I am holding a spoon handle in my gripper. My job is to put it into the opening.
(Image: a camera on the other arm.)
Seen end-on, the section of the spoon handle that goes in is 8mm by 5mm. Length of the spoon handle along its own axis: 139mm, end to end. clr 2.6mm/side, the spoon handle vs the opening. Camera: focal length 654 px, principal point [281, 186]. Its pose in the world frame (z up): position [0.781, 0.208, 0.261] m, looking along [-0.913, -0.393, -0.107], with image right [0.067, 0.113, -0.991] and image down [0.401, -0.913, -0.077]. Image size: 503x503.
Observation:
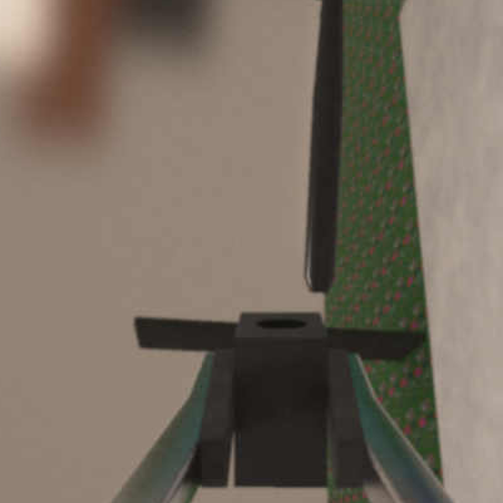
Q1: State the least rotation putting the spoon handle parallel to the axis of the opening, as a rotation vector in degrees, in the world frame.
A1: [3, 1, -3]

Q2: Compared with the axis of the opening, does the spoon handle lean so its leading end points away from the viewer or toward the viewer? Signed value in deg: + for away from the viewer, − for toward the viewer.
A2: -3.0

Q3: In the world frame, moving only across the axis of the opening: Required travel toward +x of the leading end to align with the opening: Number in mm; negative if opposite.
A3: -1.6

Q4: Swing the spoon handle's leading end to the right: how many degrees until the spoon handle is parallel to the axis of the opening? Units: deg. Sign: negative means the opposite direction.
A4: 2.4

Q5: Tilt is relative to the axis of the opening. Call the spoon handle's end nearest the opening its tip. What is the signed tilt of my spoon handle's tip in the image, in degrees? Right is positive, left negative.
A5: -2.4°

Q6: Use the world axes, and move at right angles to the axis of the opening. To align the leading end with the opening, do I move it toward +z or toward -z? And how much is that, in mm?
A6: 9.3 mm +z

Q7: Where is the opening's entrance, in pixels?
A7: [281, 323]

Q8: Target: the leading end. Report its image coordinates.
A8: [318, 292]

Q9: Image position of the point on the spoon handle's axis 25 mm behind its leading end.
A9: [323, 193]

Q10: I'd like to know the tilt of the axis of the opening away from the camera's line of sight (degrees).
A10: 76.8

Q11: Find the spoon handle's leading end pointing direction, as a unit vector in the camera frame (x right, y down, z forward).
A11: [-0.05, 1.00, -0.03]

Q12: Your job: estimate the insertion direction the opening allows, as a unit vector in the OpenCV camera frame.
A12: [-0.01, 1.00, 0.02]

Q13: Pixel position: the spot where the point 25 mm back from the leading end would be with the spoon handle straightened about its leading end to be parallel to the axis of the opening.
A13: [319, 193]

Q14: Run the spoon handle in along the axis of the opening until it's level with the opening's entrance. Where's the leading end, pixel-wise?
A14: [318, 325]
